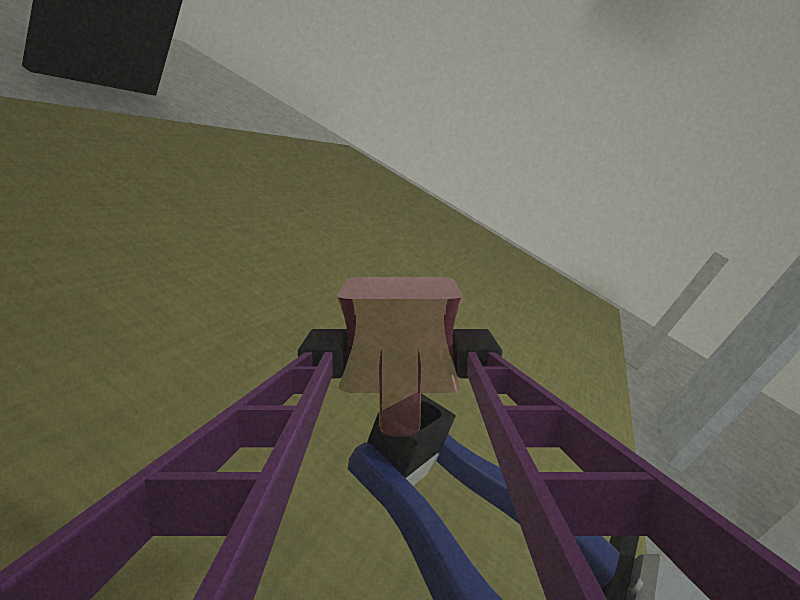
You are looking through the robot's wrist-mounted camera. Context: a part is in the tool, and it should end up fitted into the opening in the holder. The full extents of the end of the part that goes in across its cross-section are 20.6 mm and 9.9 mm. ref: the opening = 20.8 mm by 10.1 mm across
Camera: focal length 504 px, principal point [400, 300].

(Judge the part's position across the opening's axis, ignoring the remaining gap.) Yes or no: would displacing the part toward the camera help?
No
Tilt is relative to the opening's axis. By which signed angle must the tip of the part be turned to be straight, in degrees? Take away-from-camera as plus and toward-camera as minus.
+3°
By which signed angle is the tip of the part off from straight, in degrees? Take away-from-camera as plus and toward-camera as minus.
-3°
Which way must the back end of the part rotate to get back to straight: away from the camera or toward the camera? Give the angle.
Toward the camera, 3°
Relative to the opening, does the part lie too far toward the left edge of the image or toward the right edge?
It lies too far toward the left edge.
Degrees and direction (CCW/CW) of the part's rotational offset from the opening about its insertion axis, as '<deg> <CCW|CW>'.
32 CCW
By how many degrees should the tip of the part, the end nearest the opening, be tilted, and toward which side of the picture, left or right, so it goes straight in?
20° to the left
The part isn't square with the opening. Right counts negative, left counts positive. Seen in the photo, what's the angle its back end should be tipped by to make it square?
-20°
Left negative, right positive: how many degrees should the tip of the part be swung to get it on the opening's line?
-20°
